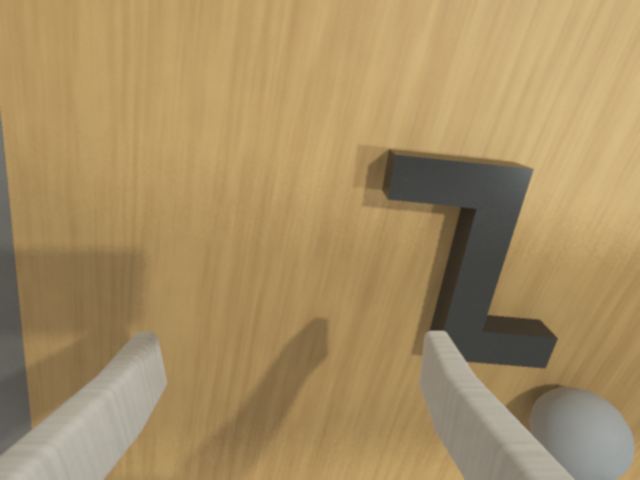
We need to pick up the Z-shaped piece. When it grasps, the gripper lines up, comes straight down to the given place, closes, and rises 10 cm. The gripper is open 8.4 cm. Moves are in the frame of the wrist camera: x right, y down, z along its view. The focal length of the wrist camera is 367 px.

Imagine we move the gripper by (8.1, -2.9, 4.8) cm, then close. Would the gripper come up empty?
No

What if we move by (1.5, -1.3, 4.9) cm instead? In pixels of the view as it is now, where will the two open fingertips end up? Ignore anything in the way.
(241, 296) and (425, 296)

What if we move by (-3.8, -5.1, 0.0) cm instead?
(46, 202) and (304, 201)

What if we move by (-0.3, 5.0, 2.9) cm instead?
(184, 460) and (393, 460)
